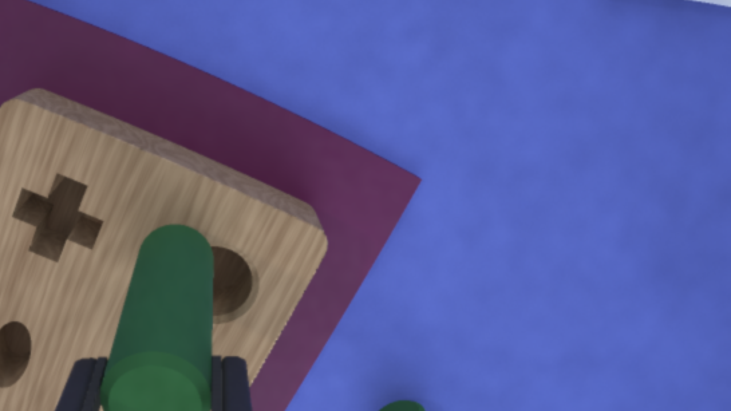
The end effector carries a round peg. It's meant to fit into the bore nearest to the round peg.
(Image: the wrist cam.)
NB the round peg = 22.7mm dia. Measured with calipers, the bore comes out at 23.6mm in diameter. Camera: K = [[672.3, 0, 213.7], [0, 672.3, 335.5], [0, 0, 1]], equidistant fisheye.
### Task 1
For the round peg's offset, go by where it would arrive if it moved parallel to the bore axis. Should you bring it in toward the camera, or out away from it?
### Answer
Out away from it

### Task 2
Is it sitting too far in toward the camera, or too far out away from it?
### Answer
Too far in toward the camera

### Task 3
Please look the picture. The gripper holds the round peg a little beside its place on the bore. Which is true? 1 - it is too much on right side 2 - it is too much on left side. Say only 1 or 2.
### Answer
2

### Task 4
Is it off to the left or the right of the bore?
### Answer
left
